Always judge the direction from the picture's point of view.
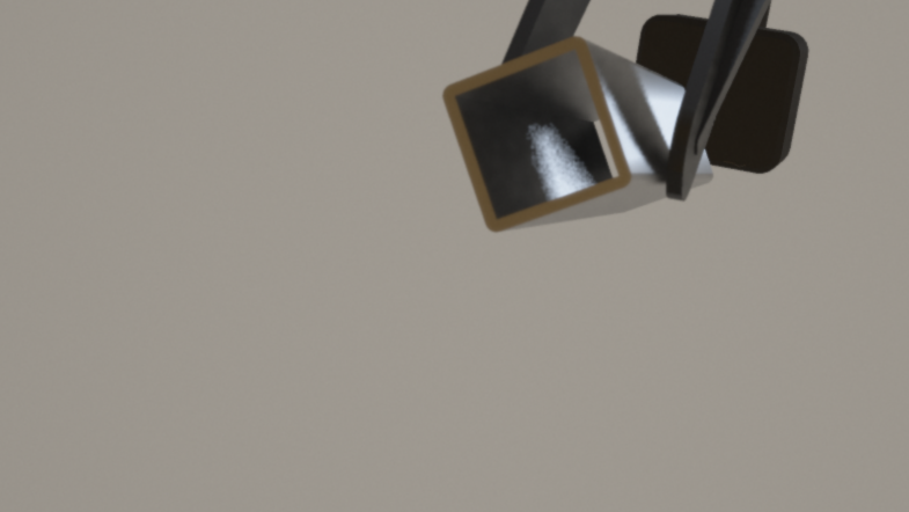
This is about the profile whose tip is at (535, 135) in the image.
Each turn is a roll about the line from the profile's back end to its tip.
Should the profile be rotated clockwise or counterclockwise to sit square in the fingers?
clockwise
